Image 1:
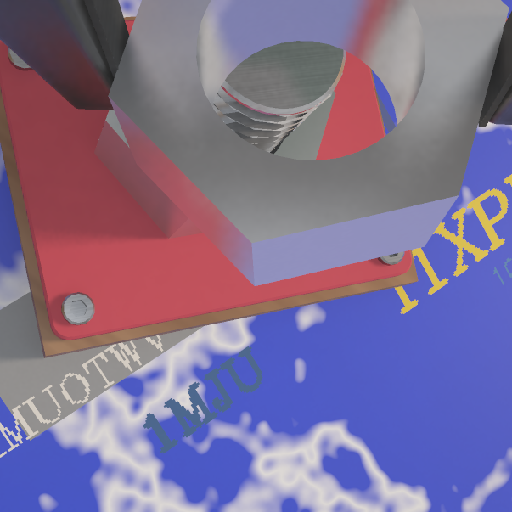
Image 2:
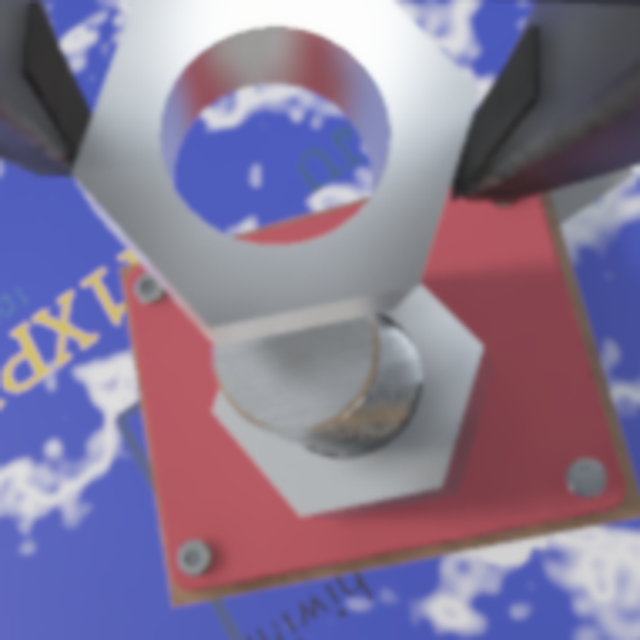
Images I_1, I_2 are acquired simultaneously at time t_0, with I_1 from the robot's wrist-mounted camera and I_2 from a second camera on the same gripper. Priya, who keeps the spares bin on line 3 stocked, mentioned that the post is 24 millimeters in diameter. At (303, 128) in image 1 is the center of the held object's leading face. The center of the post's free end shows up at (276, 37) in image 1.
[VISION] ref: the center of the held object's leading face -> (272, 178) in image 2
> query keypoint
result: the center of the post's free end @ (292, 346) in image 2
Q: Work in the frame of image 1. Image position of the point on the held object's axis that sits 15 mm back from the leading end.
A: (308, 74)
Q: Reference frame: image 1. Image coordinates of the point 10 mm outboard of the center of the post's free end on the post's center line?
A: (298, 8)
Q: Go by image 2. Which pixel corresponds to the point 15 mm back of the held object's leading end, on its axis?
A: (274, 146)
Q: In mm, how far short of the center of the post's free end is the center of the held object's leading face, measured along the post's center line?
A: 14.6 mm
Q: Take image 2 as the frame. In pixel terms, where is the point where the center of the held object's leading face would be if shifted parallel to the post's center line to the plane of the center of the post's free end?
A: (301, 211)
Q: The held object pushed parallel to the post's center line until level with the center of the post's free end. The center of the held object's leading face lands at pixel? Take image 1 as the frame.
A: (270, 158)
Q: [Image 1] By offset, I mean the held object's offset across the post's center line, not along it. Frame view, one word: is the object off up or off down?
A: down
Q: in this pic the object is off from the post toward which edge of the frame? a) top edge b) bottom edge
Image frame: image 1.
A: b
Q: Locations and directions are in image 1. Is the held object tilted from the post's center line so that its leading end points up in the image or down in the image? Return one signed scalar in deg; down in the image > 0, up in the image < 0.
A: 5
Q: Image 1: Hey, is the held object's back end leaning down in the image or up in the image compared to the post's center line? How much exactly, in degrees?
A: 5 degrees up
